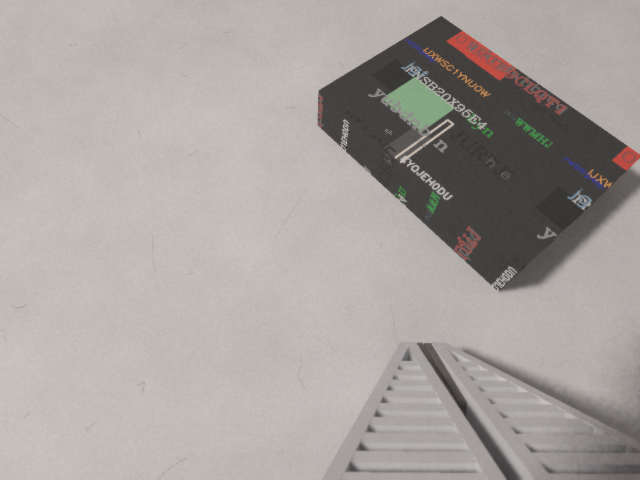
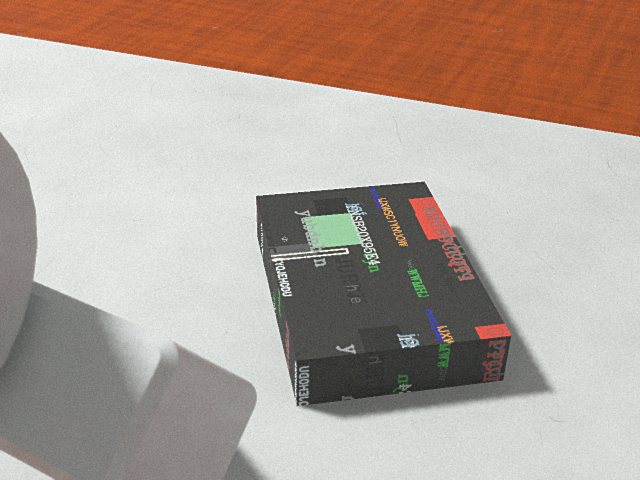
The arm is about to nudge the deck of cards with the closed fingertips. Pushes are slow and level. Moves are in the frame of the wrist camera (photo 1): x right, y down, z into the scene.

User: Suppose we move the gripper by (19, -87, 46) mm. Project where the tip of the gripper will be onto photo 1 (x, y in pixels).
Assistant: (444, 101)

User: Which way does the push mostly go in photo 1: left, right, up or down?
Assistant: up

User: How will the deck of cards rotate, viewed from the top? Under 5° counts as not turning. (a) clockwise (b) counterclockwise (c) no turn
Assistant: a
